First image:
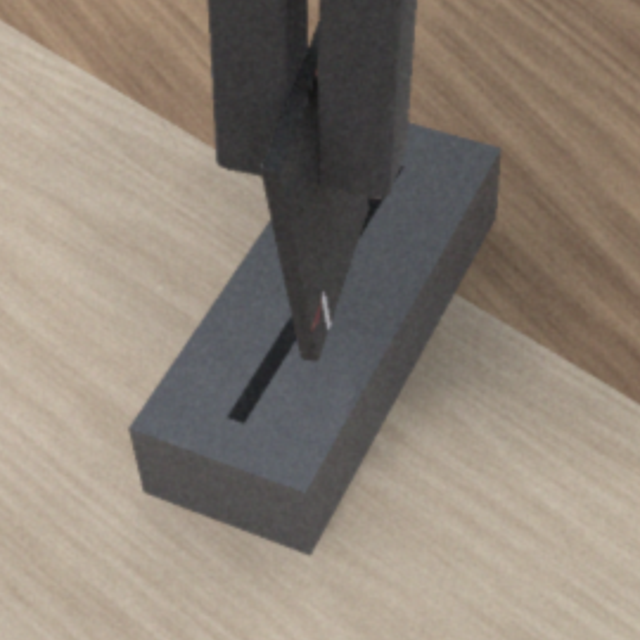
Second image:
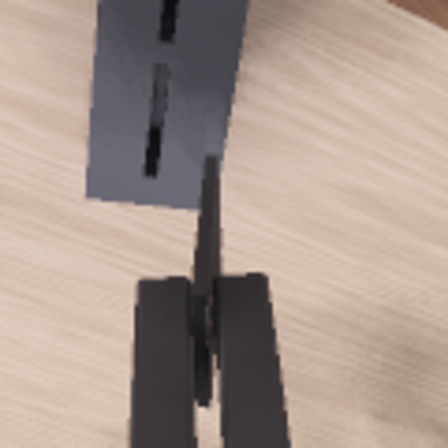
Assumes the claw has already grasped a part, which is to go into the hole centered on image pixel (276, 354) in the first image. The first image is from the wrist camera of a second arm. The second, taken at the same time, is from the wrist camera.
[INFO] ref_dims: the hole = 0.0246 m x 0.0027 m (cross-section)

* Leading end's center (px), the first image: (336, 282)
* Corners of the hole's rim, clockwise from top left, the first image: (306, 290), (323, 296), (244, 424), (226, 417)
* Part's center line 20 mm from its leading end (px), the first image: (316, 167)
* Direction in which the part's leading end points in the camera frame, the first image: [0.12, 0.58, 0.80]
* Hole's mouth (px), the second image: (156, 122)
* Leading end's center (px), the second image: (214, 212)
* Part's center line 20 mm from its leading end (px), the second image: (206, 296)
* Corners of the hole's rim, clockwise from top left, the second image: (155, 63), (170, 64), (157, 178), (143, 176)
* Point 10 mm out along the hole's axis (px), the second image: (153, 150)
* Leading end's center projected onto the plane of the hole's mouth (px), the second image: (214, 144)
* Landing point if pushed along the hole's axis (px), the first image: (341, 397)

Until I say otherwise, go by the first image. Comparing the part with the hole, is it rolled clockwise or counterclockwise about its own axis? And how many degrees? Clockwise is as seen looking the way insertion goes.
10° counterclockwise

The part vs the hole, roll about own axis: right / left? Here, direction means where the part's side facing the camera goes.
Right

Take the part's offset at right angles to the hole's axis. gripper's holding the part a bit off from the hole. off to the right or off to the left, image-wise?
to the right

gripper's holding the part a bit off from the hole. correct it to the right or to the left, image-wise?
to the left

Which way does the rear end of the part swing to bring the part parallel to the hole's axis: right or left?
Right

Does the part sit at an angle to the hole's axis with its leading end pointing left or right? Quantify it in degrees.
5° right

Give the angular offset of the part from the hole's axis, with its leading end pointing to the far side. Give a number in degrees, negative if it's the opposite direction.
3

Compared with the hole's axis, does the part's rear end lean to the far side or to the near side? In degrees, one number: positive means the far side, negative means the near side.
-3

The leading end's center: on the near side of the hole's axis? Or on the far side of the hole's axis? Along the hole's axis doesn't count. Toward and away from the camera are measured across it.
Near side

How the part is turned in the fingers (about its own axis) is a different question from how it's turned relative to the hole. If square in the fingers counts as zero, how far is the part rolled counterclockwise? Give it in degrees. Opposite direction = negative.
0

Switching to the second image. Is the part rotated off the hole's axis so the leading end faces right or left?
Right

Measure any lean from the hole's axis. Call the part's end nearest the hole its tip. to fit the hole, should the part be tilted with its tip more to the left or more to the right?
left
